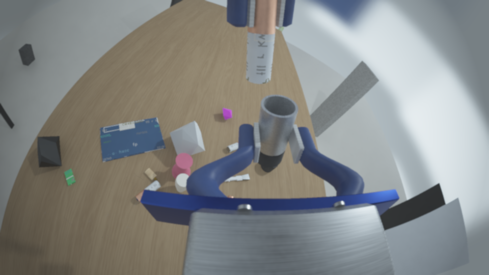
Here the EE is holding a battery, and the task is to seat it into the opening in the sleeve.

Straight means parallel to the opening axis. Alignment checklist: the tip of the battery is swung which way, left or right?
right
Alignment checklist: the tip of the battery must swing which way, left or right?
left
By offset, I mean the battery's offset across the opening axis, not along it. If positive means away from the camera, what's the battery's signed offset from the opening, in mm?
+21 mm
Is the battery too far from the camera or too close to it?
Too far from the camera, by 21 mm.
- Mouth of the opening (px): (279, 105)
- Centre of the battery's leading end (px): (258, 79)
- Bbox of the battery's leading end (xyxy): [246, 74, 270, 84]
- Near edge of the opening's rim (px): (279, 115)
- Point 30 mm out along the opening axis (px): (290, 47)
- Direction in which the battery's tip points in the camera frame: [-0.01, 0.71, 0.70]
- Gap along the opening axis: 1 mm
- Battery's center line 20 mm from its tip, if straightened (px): (261, 47)
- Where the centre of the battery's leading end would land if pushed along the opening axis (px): (258, 81)
